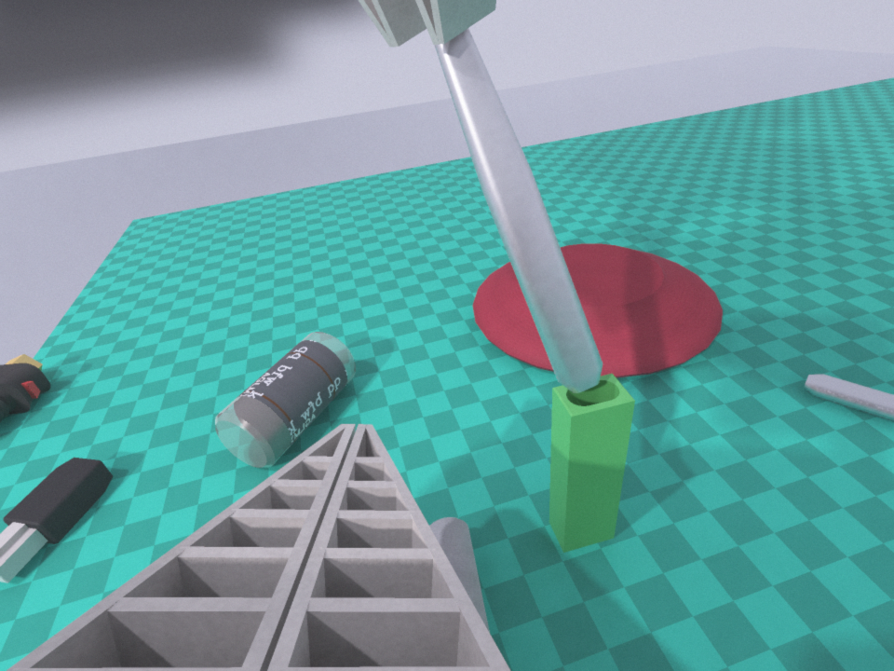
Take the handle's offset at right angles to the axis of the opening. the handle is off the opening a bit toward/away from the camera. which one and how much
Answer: toward, 1.4 mm
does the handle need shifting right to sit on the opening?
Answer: yes
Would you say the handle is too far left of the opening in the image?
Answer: Yes
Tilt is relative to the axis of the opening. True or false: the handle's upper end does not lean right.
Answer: true
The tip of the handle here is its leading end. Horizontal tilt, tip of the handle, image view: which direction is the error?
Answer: Right
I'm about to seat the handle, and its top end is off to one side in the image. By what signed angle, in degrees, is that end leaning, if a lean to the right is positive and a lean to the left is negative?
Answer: -23°
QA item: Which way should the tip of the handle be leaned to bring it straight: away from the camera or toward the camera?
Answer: The tip should be leaned 14° away from the camera.
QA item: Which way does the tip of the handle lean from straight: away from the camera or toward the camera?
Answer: The tip leans 14° toward the camera.
